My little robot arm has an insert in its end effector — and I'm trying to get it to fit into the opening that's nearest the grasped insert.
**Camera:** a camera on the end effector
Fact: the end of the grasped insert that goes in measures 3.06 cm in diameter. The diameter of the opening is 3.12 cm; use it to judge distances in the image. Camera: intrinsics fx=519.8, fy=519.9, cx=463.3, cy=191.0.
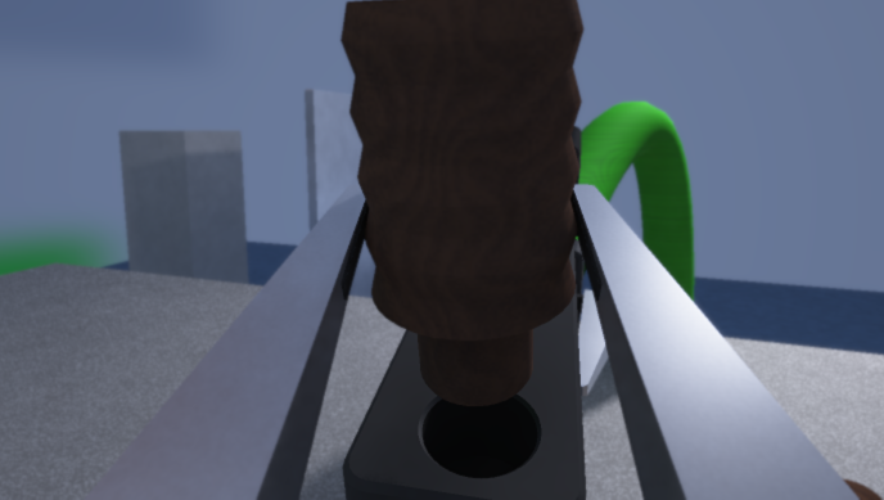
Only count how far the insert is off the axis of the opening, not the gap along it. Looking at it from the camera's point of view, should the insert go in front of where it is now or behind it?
front
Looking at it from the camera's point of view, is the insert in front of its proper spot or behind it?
behind
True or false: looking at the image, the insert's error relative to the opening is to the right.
False
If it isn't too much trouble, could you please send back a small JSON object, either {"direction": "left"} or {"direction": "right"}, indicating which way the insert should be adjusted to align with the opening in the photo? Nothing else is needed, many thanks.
{"direction": "right"}
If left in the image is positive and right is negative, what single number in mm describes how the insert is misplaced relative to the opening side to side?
+1 mm
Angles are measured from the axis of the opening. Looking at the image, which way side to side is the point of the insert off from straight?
Right
